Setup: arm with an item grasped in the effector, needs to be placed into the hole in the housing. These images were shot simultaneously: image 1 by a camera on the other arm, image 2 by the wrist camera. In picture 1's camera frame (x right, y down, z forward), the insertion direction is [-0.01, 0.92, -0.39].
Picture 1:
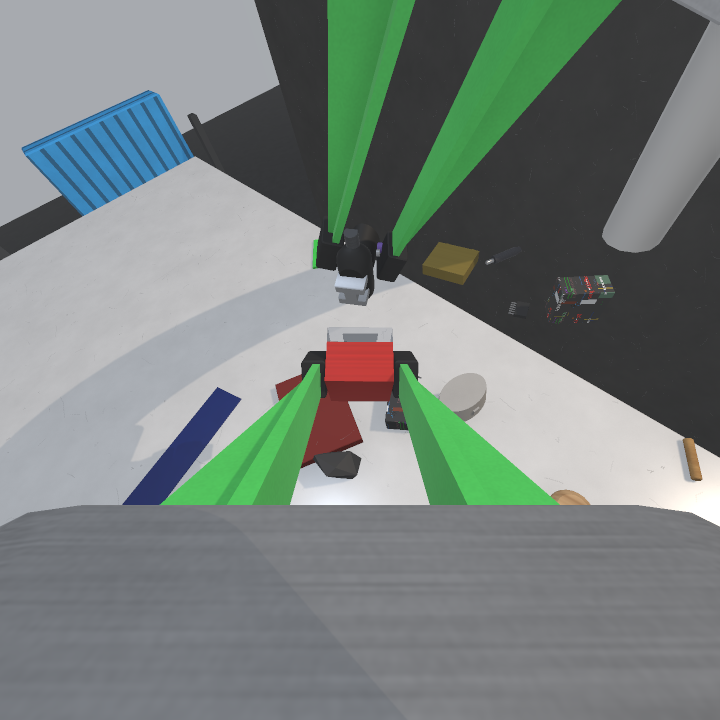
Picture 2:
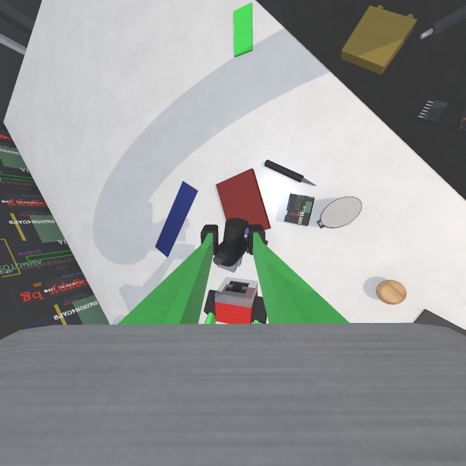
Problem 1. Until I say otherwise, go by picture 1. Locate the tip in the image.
[350, 297]

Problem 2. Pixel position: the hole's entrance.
[360, 341]

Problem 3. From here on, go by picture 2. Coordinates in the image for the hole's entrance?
[237, 286]

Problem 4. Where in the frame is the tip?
[229, 265]

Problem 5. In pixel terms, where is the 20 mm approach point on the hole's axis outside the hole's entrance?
[237, 262]

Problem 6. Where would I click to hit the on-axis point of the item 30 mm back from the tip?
[236, 226]

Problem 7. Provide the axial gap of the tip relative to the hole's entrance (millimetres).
19.6 mm

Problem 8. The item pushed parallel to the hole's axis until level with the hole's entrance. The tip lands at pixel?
[229, 290]

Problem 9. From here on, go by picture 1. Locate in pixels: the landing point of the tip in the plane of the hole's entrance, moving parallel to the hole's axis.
[349, 335]

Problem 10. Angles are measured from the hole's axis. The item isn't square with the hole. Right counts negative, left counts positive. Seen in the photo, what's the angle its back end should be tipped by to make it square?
11°

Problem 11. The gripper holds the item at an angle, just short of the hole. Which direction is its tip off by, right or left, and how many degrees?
Left, 11 degrees

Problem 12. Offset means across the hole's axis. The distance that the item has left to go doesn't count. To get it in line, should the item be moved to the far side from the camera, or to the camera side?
To the far side from the camera, 6.0 mm.

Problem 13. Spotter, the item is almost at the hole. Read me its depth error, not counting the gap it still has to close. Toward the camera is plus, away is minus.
+6.0 mm

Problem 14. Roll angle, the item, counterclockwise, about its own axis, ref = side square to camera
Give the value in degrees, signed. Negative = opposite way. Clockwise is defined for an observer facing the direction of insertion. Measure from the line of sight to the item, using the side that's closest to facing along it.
-16

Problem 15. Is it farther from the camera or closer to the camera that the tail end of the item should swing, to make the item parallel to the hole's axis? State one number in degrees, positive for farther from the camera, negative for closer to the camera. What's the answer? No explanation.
3

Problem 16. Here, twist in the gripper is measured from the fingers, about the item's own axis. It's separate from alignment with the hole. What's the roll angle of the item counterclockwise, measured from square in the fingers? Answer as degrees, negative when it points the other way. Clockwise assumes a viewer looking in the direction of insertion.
-23

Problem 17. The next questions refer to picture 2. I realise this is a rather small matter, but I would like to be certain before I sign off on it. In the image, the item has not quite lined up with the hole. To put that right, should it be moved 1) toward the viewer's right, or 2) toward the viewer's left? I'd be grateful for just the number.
1
